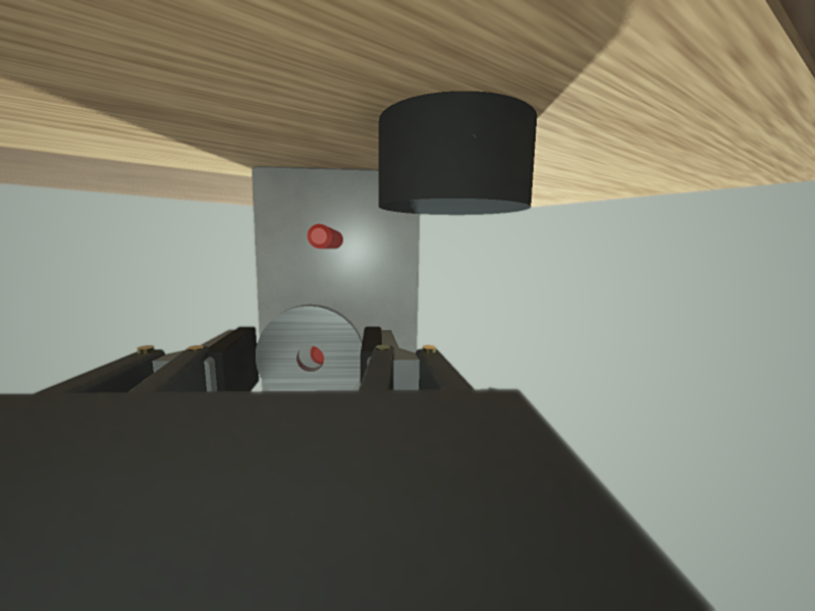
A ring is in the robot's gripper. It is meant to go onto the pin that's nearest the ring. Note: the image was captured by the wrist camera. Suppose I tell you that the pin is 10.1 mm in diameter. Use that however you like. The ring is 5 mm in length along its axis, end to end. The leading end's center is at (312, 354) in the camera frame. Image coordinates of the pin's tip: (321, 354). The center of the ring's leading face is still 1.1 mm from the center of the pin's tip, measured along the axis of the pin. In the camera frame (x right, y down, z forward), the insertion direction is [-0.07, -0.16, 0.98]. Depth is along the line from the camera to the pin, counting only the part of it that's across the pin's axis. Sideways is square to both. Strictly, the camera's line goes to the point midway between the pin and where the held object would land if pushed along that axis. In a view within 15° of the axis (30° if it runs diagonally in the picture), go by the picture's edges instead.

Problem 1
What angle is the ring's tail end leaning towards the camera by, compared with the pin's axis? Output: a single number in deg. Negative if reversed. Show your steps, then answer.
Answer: Leading end at (312, 354)
10 mm back along its center line: (308, 362)
If it were straight, that would be at (308, 361)
The difference has a component of 0.9 px further from the camera
At about 2.44 px/mm, that's 0.9 / 2.44 = 0.4 mm
Its tail end leans asin(0.4 / 10) = 2° that way, so its leading end points nearer to the camera
Answer: -2

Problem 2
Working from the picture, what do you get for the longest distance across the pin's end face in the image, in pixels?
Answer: 15 px

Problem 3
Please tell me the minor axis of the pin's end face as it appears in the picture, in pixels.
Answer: 14 px

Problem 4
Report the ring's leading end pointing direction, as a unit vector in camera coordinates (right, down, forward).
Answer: [-0.07, -0.20, 0.98]

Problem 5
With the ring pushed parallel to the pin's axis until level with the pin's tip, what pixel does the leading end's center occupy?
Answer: (312, 354)

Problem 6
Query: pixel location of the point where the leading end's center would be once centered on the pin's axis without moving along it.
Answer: (320, 355)
